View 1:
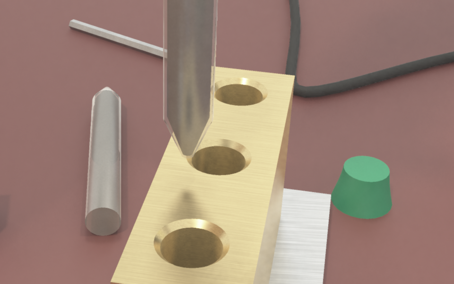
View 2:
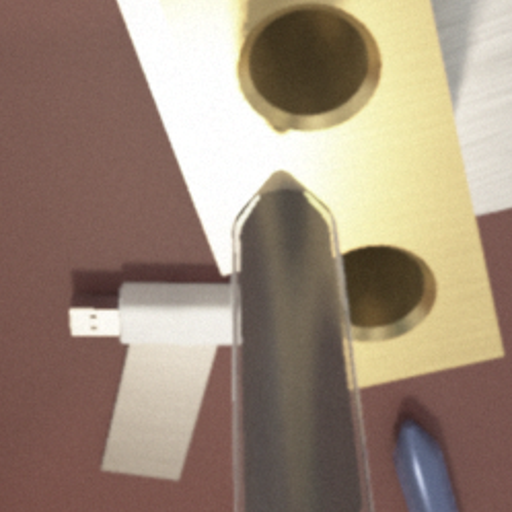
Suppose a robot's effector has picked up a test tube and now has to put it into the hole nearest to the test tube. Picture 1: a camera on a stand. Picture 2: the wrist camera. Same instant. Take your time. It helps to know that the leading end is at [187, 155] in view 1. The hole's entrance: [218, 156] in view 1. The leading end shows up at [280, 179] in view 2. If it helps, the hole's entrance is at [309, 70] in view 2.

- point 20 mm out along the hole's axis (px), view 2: [317, 141]
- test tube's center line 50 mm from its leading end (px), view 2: [297, 412]
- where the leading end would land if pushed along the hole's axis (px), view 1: [187, 174]
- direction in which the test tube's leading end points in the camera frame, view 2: [-0.05, -0.61, 0.79]
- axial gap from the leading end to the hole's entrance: 8 mm
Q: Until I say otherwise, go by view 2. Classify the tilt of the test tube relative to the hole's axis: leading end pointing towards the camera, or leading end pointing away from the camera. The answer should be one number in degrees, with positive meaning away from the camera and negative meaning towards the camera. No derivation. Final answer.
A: 0
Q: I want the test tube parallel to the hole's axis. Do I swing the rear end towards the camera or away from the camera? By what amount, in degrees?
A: 0°
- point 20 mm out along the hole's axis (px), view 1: [221, 104]
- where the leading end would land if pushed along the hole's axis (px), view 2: [278, 152]
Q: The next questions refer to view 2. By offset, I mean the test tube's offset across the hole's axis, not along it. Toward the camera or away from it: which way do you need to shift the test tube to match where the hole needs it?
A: Toward
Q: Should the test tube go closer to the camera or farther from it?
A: Closer
